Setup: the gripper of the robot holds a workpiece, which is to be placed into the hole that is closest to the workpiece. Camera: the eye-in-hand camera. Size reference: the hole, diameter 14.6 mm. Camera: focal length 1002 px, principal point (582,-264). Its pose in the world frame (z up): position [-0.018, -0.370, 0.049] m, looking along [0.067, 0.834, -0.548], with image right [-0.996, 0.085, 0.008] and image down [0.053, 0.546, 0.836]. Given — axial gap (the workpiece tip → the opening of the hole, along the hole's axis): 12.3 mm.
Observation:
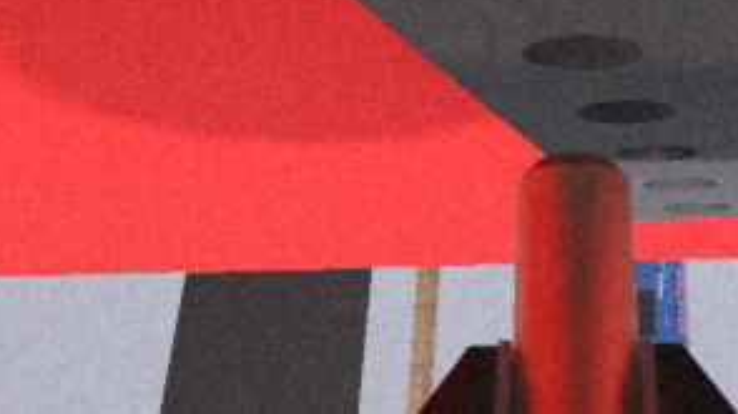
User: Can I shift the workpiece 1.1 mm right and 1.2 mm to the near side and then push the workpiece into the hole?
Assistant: Not yet. Swing the workpiece's tail end 8 deg to the far side, pivoting on its leading end. Then make that move, and slide it straight in.

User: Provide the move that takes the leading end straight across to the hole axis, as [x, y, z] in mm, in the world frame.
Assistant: [-1.2, -1.1, 0.0]

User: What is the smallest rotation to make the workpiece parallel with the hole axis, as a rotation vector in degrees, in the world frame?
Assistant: [-8, 1, 0]

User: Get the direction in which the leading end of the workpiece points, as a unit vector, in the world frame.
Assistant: [0.02, 0.15, -0.99]
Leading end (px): (574,165)
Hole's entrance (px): (582,53)
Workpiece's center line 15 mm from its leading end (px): (575,313)
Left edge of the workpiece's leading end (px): (535,166)
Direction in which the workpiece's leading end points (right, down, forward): [-0.01, -0.75, 0.67]
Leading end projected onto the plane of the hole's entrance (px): (573,56)
